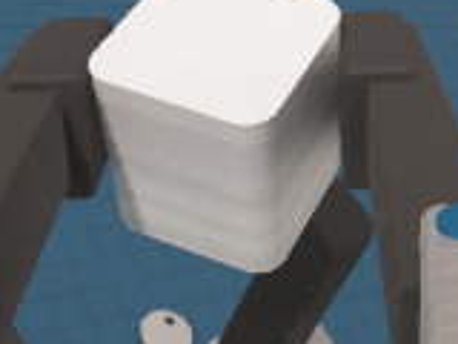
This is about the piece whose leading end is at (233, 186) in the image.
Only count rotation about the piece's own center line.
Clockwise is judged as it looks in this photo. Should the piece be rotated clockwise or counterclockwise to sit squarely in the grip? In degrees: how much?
Counterclockwise, 26.1°
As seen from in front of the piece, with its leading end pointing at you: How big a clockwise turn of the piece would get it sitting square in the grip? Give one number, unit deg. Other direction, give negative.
26.1
